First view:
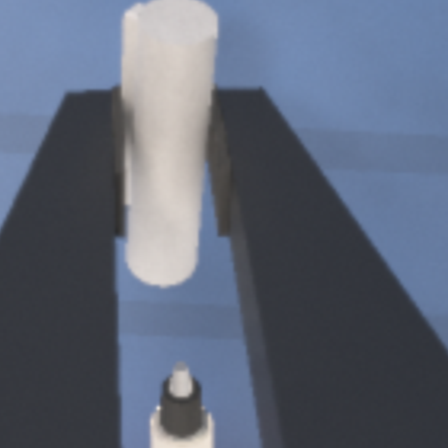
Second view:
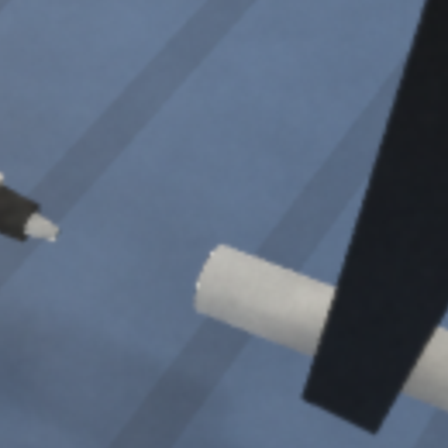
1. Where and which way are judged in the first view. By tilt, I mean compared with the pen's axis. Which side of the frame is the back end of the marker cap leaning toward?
Right
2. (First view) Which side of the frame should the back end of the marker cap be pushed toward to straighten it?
Left
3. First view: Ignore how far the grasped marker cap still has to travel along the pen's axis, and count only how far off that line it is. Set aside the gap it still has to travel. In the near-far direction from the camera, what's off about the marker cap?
It's too near the camera.
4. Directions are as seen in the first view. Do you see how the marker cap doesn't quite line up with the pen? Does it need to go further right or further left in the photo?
It needs to go further right.
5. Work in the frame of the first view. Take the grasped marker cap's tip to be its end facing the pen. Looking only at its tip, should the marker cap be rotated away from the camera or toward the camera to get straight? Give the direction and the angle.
Toward the camera, 8°
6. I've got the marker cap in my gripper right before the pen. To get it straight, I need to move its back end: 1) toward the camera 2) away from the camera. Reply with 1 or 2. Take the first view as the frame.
2
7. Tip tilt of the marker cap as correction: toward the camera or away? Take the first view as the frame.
As correction, the tip should be tilted 8° toward the camera.
